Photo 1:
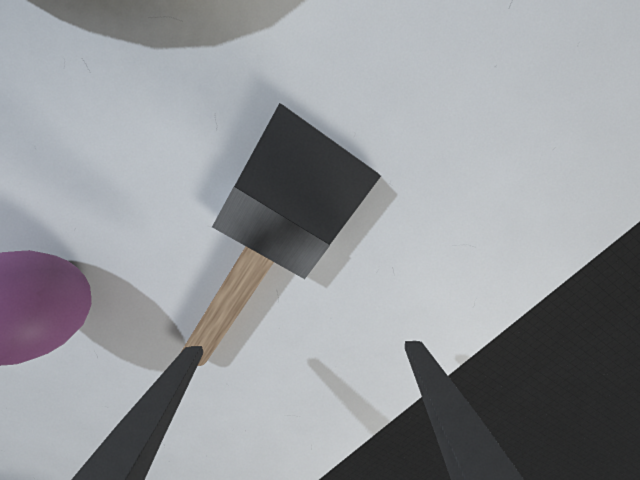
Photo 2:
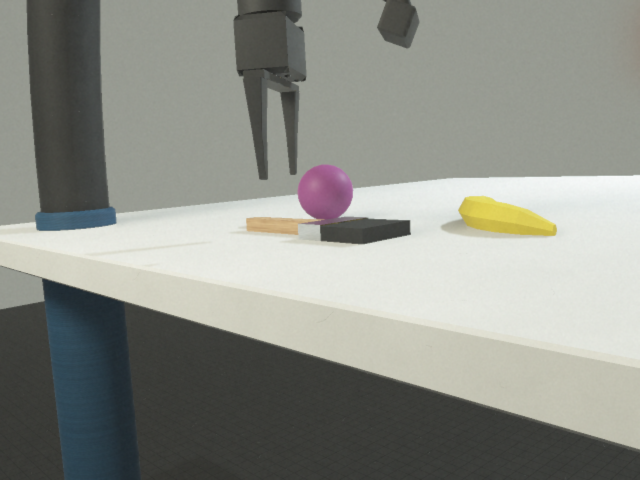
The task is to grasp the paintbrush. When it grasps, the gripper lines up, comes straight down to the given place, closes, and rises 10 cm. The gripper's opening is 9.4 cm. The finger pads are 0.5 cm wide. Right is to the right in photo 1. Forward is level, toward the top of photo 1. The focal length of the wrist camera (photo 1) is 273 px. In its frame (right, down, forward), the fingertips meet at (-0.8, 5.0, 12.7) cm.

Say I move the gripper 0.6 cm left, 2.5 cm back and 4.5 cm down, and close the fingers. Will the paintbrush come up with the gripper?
No
